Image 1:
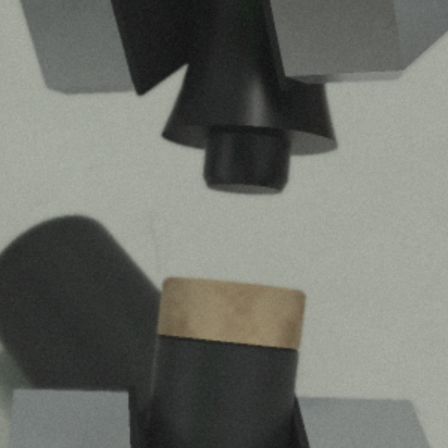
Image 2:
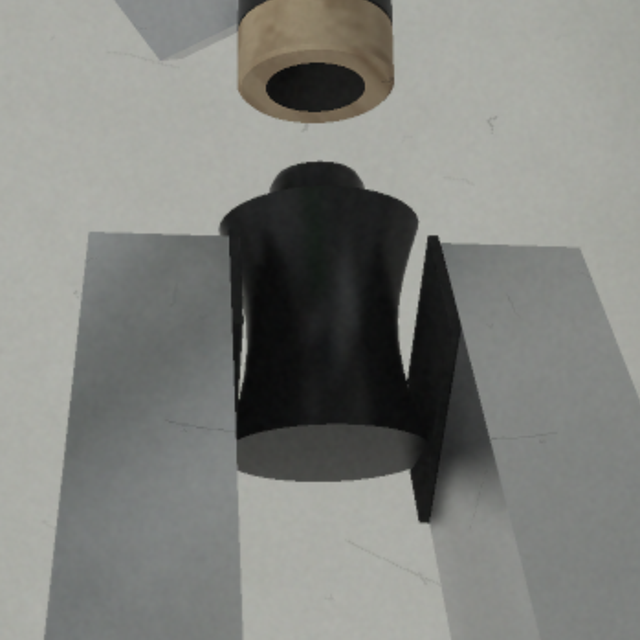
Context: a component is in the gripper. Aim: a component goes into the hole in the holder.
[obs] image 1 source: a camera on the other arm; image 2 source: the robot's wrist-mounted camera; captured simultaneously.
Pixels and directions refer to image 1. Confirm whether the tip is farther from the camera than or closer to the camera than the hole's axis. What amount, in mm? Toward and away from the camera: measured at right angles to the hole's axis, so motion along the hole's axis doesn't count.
Closer, 0.2 mm
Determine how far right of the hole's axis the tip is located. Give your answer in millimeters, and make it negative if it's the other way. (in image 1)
-0.1
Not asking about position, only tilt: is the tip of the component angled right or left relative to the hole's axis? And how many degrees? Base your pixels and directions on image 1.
Right, 1 deg
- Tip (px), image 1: (244, 189)
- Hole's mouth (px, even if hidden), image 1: (234, 284)
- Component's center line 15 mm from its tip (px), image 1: (257, 47)
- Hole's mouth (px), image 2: (315, 88)
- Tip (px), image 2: (316, 180)
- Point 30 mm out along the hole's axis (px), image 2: (318, 378)
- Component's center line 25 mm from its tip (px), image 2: (325, 432)
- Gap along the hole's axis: 10.1 mm
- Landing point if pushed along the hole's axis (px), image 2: (315, 87)
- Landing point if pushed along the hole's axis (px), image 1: (233, 284)
